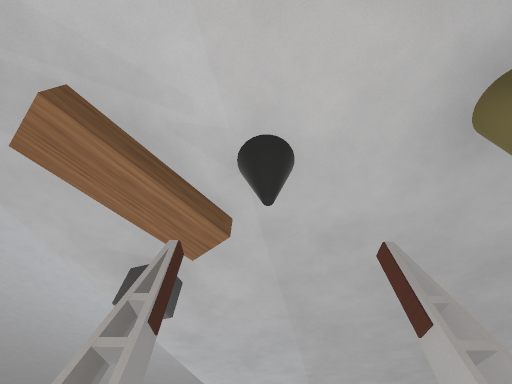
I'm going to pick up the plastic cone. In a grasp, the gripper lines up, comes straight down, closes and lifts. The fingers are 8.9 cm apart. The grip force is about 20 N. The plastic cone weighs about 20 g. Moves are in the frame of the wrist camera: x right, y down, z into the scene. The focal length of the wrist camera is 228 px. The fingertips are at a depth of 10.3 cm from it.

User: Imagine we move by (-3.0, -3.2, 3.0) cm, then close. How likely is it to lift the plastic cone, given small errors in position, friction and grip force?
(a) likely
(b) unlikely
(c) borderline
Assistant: c

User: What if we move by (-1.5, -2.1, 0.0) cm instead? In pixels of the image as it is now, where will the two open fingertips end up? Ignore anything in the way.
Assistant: (148, 201) and (344, 202)

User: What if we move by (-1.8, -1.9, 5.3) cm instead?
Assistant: (181, 201) and (311, 202)

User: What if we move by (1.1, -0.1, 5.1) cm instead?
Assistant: (223, 226) and (354, 227)

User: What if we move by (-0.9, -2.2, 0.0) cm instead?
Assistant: (161, 198) and (358, 199)

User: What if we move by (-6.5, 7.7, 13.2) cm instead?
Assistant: (160, 291) and (246, 291)

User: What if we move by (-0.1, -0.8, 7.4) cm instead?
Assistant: (211, 213) and (325, 214)
